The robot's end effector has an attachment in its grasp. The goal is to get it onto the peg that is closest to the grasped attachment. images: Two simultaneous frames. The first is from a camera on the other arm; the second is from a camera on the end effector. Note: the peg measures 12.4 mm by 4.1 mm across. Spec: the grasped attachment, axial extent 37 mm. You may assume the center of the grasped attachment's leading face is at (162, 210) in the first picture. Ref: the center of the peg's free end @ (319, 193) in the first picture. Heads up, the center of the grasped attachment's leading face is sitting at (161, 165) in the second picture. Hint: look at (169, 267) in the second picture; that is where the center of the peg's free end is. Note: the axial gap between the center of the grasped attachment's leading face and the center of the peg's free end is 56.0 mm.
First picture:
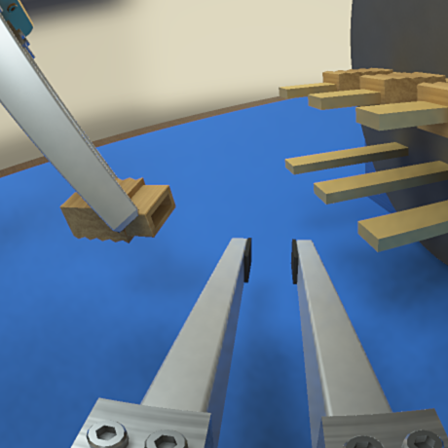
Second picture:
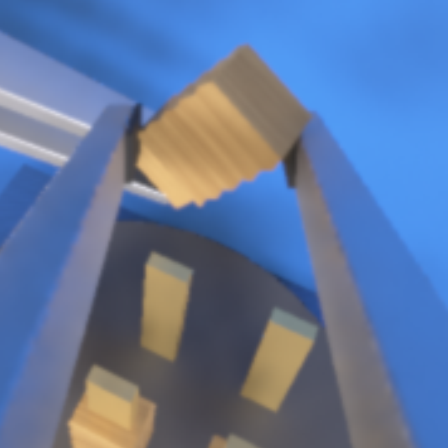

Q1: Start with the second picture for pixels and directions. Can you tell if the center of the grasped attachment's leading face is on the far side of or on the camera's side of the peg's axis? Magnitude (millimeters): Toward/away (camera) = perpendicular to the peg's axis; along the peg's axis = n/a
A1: 4.2 mm to the camera's side
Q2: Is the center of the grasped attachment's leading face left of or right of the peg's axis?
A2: left
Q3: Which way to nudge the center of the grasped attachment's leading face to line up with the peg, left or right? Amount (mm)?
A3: 4.5 mm right
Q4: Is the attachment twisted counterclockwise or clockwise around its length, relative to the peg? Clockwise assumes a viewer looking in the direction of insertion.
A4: clockwise
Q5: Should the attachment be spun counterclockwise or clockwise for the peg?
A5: Counterclockwise
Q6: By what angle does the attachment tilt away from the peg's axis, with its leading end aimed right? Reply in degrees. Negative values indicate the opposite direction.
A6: -28
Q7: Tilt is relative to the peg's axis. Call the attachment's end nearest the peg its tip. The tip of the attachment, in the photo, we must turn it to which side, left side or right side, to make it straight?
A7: right
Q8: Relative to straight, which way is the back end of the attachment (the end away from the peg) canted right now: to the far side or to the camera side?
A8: Camera side
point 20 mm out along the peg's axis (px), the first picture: (266, 203)
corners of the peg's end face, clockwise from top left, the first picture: (313, 183), (326, 193), (326, 204), (313, 193)
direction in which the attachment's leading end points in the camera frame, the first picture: [0.96, 0.01, -0.29]
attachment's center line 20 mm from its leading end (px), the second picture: (211, 133)
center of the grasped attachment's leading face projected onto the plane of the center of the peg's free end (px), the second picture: (151, 280)
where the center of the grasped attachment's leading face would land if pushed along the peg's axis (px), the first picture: (321, 181)
